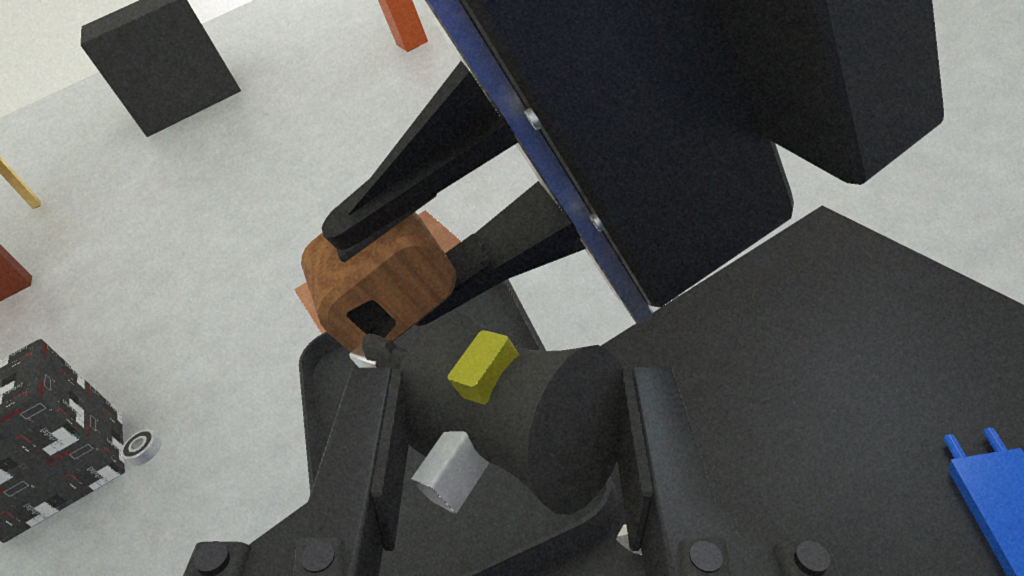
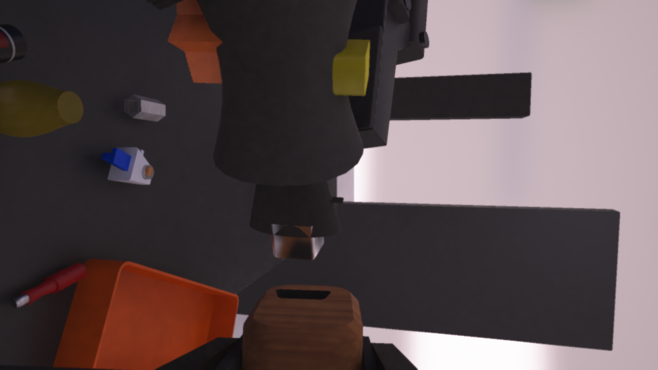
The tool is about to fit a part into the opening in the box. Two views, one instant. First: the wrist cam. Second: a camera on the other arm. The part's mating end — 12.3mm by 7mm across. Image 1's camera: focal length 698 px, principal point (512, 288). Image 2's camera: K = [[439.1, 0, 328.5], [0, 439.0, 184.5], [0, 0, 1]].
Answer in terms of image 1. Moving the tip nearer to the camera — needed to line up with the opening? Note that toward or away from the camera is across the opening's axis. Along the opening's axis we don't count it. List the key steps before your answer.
Image 1: tip at (371, 360), opening at (373, 320)
Image 2: tip at (296, 249), opening at (302, 294)
Let g be the gap along the axis, d the offset away from image 1's camera, and s the offset to the right in image 1
s ≈ -4.0 mm
In image 1 it looks 8.3 mm out along the axis: 0.59 g + 0.81 d + 0.02 s = 8.3
In image 2 it looks 10.2 mm out along the axis: 0.96 g + 0.11 d - 0.24 s = 10.2
Solving: g = 9.2 mm, d = 3.6 mm
So: Yes
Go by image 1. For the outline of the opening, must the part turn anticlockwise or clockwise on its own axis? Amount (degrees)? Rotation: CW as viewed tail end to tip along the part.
7° anticlockwise
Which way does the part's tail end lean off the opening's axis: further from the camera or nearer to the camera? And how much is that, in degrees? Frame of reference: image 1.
9° nearer
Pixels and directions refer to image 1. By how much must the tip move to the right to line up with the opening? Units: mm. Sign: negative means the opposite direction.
4.0
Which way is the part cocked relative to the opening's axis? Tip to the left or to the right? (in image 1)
Left
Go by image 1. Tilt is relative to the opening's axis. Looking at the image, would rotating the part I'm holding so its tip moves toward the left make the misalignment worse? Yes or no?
Yes
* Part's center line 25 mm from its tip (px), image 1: (445, 384)
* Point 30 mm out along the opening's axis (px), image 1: (407, 398)
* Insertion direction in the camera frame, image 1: [-0.39, -0.50, 0.77]
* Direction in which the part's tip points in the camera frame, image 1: [-0.75, -0.14, 0.65]
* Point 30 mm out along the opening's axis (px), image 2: (306, 160)
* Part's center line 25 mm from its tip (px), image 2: (290, 155)
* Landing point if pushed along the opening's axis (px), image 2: (295, 288)
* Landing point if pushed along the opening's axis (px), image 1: (362, 338)
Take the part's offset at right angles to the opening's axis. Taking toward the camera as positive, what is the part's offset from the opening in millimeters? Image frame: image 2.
-5.2 mm
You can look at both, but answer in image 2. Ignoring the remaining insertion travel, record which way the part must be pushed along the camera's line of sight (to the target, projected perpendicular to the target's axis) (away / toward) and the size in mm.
Toward, 5.2 mm
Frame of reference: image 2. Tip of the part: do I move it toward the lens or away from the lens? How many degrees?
Toward the lens, 30°
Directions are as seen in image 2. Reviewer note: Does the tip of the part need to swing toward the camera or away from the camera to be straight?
The tip needs to swing 30° toward the camera.
